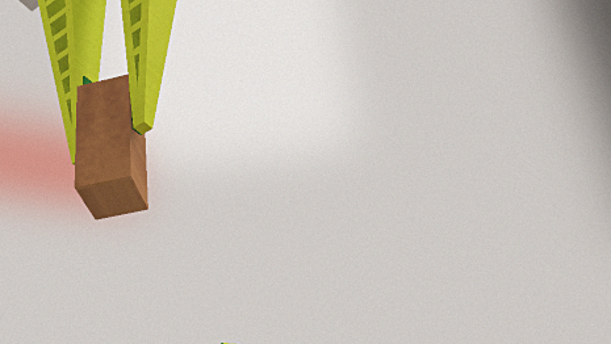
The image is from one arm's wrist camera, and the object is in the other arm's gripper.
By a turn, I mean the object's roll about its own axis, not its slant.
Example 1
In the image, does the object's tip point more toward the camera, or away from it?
toward
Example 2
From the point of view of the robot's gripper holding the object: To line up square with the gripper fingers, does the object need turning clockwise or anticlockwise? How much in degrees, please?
clockwise, 22 degrees
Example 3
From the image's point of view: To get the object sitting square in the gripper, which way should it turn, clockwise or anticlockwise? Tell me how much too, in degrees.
anticlockwise, 22 degrees
